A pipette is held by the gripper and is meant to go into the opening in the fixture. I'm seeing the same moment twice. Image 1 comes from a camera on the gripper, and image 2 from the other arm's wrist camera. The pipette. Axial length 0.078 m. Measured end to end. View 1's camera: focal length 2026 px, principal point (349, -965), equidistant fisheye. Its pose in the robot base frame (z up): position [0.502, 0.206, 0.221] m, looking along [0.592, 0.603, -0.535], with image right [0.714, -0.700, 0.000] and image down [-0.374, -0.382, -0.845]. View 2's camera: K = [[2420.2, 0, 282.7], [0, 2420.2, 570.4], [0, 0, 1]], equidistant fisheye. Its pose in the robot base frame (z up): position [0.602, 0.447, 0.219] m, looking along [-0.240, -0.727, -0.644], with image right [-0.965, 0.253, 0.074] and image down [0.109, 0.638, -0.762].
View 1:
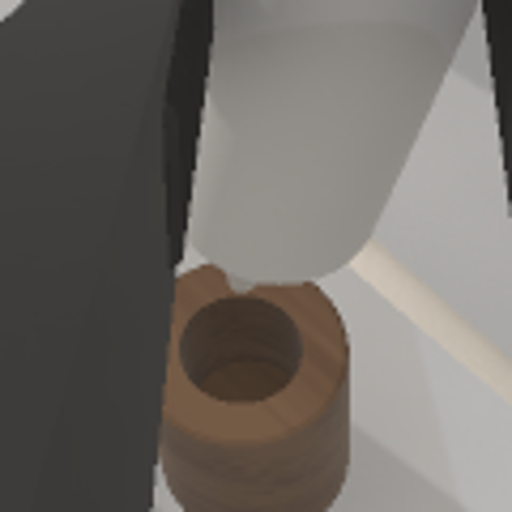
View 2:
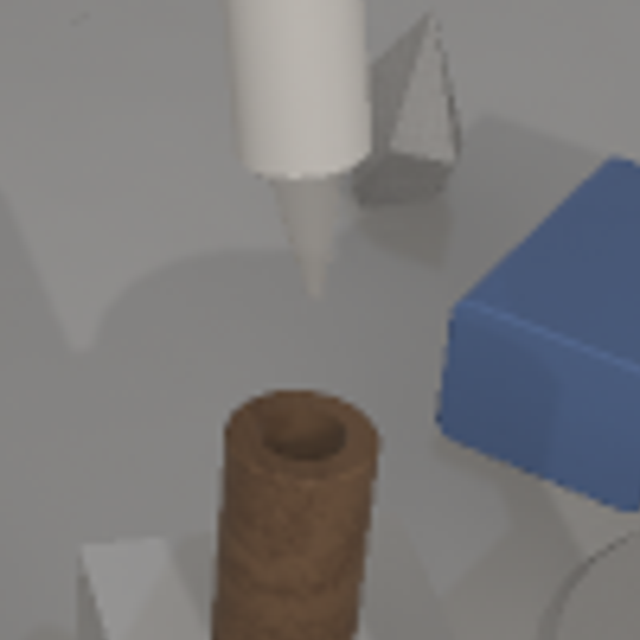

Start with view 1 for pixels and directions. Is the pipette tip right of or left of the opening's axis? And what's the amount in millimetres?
right, 1 mm
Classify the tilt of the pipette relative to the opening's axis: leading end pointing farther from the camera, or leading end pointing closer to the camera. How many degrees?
farther, 1.5°
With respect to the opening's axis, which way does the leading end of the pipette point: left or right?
left
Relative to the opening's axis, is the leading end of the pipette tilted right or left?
left
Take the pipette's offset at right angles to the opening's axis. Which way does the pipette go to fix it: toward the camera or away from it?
Away from the camera, 1 mm.
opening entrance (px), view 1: (240, 349)
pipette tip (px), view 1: (240, 282)
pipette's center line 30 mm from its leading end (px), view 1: (306, 99)
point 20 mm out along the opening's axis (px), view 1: (228, 252)
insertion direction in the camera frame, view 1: [0.00, 0.85, 0.53]
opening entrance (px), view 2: (302, 433)
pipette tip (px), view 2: (314, 295)
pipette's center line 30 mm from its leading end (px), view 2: (294, 23)
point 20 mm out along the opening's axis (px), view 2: (318, 275)
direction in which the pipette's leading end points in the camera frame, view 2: [0.07, 0.81, 0.58]
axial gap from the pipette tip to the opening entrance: 17 mm
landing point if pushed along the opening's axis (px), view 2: (301, 426)
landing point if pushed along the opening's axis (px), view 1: (250, 361)
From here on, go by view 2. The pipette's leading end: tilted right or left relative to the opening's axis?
right
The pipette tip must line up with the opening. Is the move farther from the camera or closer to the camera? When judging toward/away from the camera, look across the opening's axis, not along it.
closer
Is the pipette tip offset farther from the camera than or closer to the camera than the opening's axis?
farther
